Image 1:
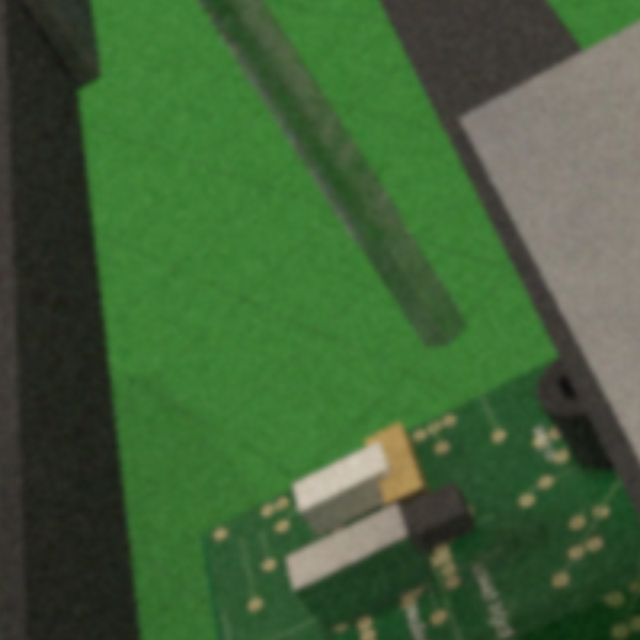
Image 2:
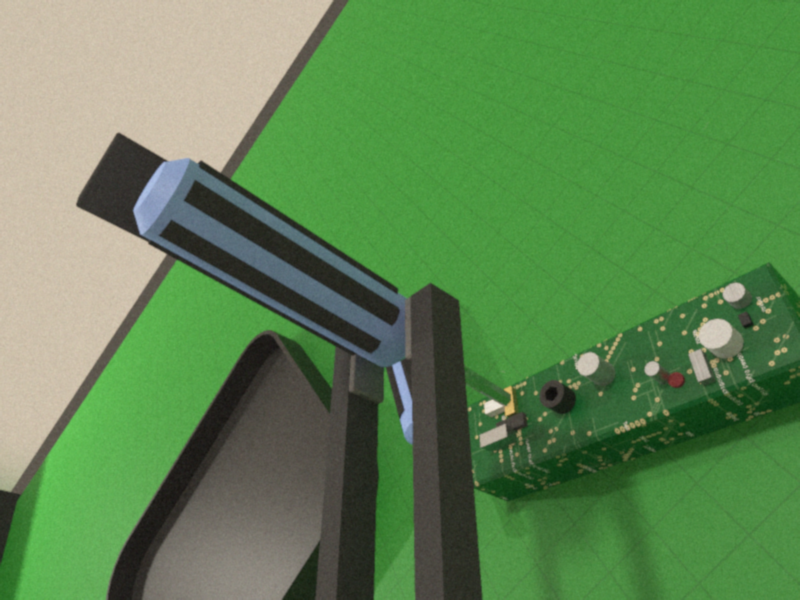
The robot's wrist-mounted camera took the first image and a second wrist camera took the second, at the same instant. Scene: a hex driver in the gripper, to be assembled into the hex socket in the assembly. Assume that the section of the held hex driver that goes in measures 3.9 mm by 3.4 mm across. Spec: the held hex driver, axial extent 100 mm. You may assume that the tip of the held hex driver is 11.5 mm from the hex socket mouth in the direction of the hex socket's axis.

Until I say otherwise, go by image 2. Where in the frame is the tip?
(506, 399)
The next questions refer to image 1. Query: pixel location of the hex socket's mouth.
(584, 378)
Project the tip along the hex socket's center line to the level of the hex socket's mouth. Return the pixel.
(517, 444)
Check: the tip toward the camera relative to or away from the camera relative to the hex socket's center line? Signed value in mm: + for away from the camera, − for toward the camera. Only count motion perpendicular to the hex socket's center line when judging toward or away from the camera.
-3
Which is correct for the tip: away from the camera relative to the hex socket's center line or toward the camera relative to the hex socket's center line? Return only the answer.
toward
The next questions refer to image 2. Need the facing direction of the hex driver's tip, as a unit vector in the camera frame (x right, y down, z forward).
[0.73, 0.47, 0.49]
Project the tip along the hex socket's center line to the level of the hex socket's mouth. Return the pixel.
(533, 413)
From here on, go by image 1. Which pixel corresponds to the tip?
(445, 332)
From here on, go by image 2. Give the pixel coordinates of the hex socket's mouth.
(551, 393)
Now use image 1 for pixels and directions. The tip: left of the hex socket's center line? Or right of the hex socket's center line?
left
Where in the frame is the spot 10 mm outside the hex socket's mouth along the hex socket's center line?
(523, 280)
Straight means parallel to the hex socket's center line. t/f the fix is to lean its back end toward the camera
true
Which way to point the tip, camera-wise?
Away from the camera.
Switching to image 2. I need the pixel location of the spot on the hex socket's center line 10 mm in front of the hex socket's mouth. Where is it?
(528, 380)
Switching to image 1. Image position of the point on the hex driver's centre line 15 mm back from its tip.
(342, 173)
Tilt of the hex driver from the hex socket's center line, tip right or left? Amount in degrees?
0°
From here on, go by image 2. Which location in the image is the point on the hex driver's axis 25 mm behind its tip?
(439, 360)
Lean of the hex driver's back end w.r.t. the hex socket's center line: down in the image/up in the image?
up
